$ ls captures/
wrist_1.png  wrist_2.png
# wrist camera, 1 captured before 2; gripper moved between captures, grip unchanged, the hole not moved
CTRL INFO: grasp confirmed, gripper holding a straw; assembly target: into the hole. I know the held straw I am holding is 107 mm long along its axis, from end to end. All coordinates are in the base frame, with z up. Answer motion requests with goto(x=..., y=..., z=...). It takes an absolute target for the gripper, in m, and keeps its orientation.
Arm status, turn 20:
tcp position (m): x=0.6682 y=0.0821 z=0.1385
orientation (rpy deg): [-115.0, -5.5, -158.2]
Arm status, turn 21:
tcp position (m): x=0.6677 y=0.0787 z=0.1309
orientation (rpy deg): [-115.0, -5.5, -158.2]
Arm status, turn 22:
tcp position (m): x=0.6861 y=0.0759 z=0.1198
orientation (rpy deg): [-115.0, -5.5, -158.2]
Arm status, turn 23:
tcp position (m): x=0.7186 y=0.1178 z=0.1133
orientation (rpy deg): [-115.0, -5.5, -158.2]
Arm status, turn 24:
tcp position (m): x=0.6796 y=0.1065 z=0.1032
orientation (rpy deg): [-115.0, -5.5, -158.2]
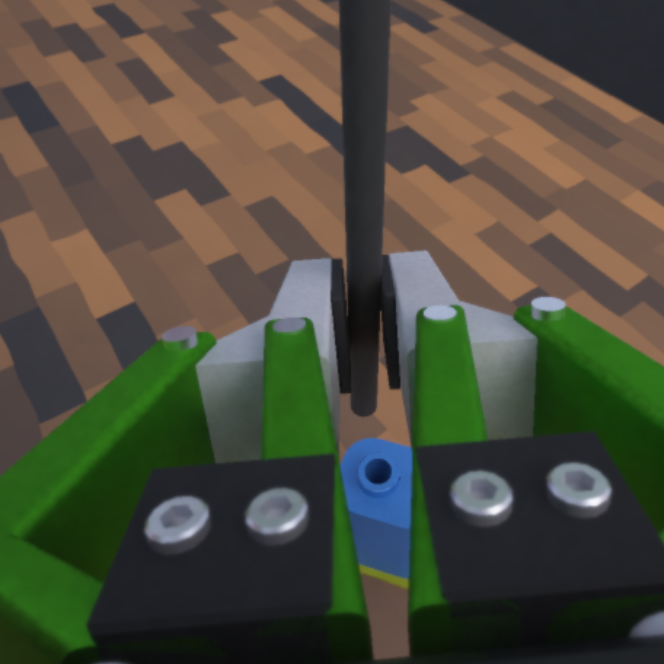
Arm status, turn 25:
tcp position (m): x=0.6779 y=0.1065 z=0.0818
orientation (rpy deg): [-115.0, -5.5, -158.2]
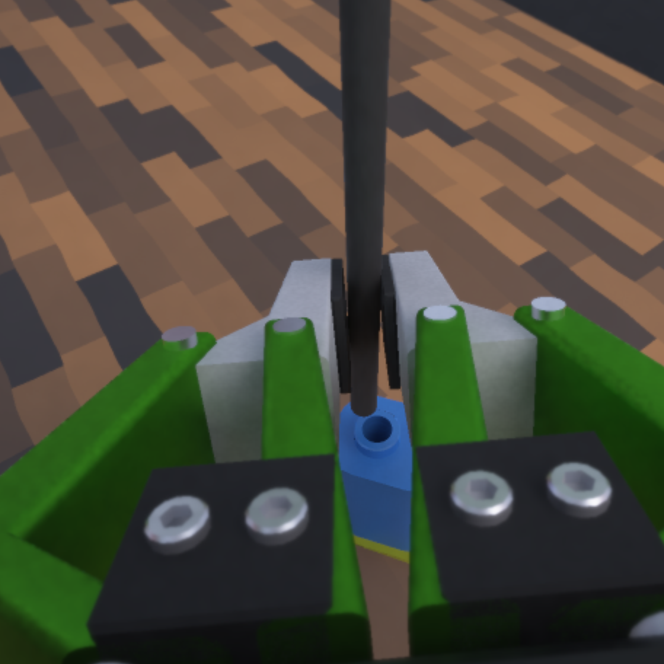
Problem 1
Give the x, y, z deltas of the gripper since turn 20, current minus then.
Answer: x=0.0097 y=0.0244 z=-0.0567
